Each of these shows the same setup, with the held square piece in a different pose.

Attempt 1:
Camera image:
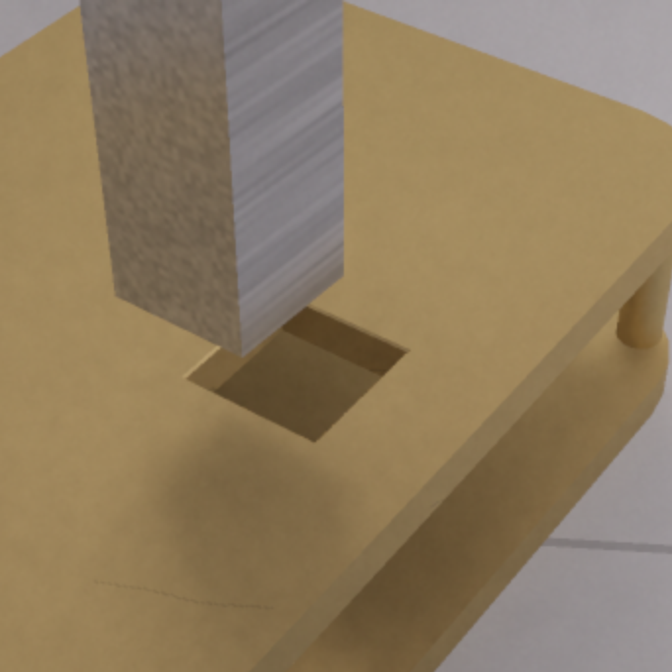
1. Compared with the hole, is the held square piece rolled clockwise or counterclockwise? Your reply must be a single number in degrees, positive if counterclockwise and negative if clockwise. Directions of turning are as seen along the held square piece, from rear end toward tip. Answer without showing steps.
-1.3
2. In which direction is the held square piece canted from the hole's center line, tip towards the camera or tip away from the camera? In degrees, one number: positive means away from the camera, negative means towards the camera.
-2.5
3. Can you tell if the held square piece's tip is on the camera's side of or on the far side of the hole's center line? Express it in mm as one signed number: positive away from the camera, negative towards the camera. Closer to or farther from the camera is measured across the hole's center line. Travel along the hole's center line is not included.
-3.9
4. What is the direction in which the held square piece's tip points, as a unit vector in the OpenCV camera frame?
[0.00, 0.71, 0.70]

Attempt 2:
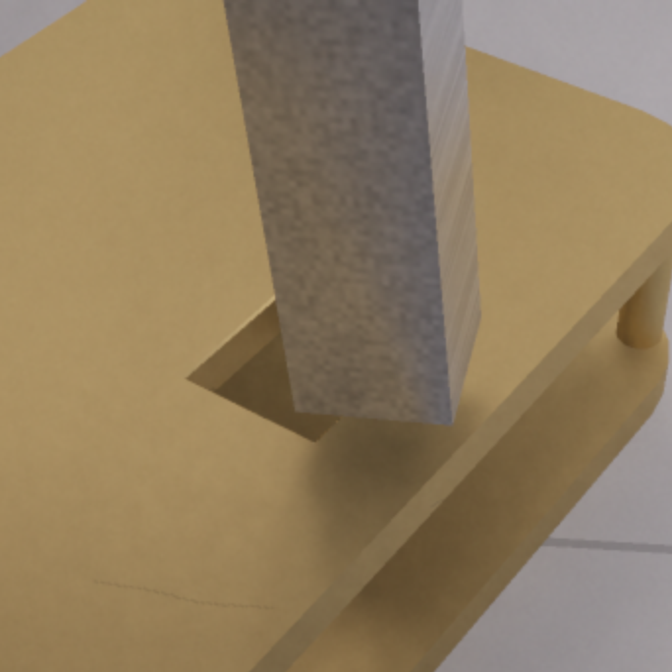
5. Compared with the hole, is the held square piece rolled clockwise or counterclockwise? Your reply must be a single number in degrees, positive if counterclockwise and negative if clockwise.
22.1
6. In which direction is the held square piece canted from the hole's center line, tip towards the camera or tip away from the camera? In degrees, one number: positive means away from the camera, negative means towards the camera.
0.4
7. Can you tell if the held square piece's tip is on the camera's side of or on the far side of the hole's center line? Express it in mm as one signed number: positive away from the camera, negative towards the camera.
-5.5
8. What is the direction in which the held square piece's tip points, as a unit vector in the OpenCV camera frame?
[0.10, 0.67, 0.74]

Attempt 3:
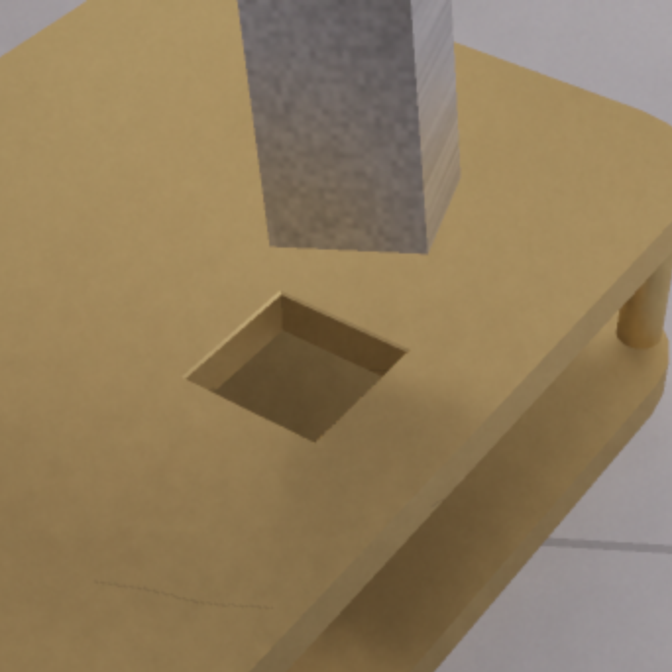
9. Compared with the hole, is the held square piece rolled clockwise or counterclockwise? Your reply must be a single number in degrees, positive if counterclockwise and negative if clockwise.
21.3
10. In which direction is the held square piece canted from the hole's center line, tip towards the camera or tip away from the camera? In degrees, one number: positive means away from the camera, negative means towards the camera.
-9.0
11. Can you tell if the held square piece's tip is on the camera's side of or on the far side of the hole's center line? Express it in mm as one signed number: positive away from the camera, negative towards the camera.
2.9
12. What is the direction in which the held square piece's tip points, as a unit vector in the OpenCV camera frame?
[0.09, 0.78, 0.62]

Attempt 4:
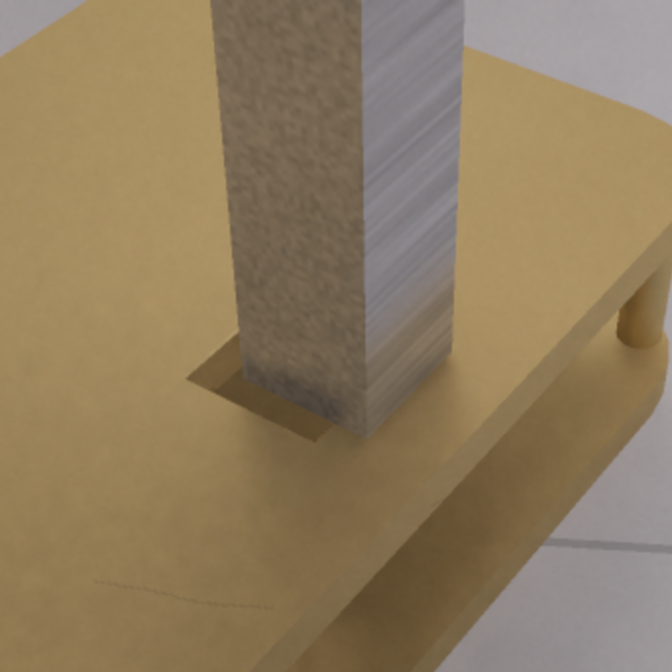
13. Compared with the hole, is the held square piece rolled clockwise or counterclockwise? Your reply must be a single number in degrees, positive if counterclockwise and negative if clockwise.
0.0
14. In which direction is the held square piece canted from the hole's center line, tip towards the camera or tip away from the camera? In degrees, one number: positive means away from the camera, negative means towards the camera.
0.6
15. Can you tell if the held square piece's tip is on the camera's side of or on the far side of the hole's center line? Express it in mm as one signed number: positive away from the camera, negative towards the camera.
-0.7
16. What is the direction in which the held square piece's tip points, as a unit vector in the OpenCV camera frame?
[0.02, 0.67, 0.74]

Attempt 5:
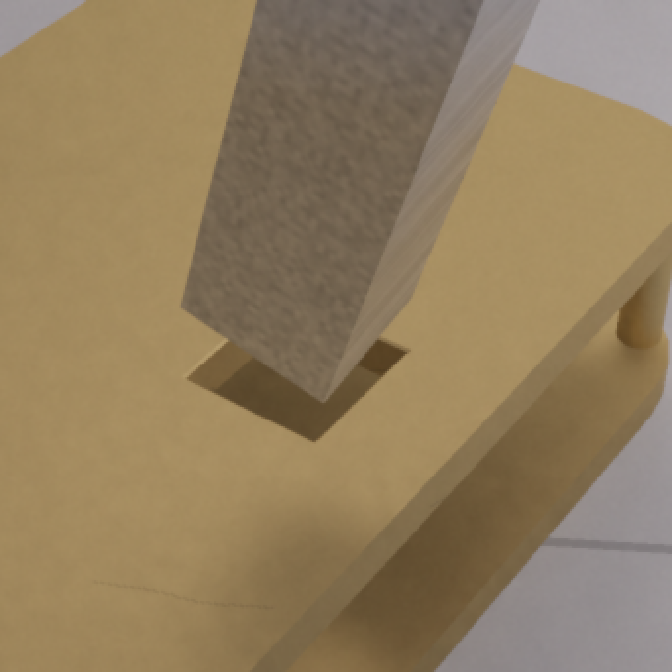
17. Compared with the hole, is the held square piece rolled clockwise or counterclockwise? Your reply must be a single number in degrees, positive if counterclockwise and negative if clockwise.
4.7
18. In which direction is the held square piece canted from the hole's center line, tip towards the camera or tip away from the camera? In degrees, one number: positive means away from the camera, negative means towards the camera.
12.4
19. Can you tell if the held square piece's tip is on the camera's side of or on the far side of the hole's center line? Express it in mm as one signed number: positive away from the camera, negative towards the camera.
-10.5
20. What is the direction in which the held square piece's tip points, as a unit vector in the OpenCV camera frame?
[-0.24, 0.50, 0.83]

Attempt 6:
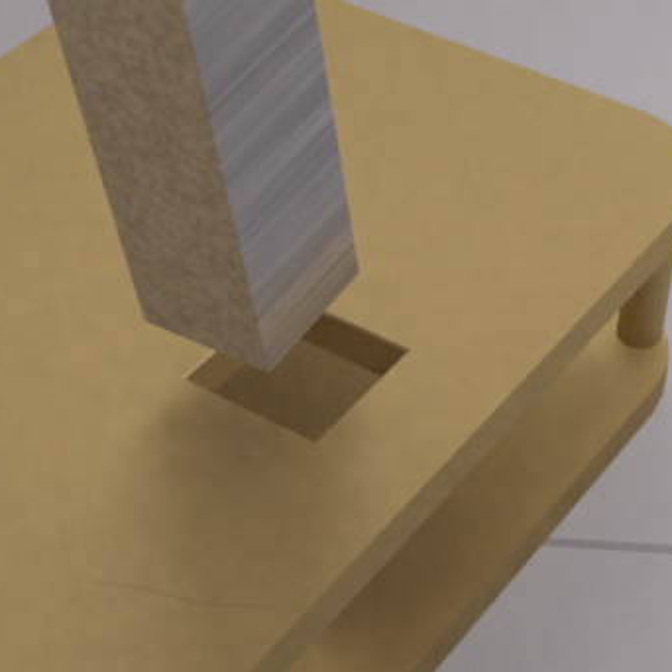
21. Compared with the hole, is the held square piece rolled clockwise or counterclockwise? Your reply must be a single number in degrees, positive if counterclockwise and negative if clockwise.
0.7
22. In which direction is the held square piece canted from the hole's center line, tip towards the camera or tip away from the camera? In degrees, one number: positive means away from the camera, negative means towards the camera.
3.1
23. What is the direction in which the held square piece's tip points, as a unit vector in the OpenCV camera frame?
[0.12, 0.63, 0.77]

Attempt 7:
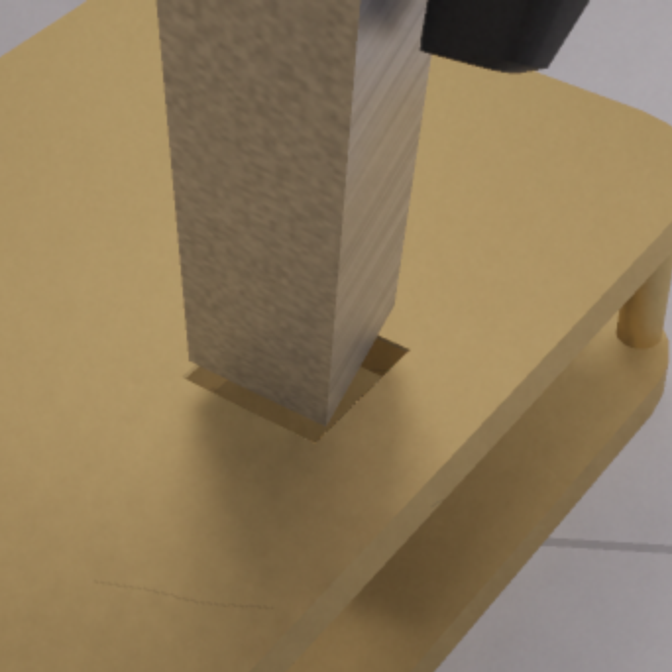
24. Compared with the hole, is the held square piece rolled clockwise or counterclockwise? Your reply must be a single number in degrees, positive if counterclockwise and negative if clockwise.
8.9
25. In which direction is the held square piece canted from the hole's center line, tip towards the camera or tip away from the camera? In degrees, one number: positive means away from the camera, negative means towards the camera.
21.7
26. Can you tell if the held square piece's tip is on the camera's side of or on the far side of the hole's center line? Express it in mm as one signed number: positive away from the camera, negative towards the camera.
0.0
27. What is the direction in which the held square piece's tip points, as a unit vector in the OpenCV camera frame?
[-0.05, 0.36, 0.93]

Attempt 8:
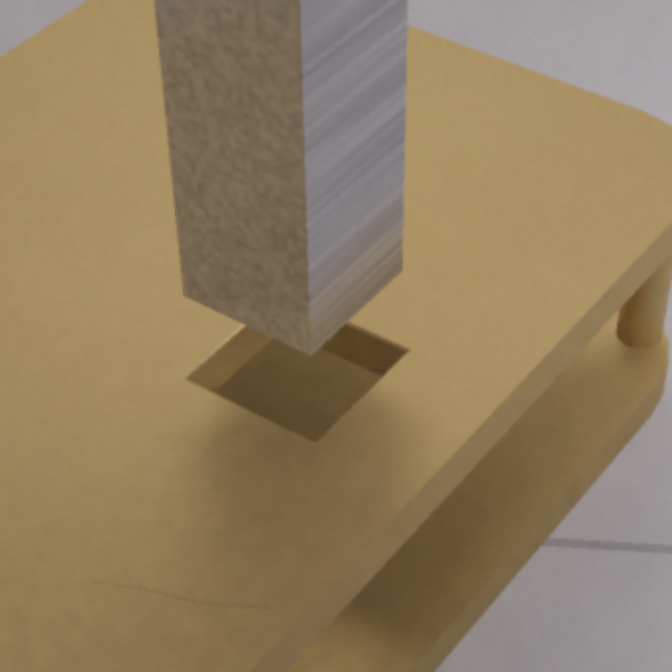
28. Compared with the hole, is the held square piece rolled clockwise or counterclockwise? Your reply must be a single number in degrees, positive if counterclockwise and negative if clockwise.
0.0
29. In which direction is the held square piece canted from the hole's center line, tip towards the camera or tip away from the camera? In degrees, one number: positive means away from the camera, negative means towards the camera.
0.0
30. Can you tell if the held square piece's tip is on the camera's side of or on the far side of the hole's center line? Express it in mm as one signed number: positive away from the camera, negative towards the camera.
0.0
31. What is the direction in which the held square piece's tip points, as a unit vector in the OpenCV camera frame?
[0.00, 0.68, 0.74]
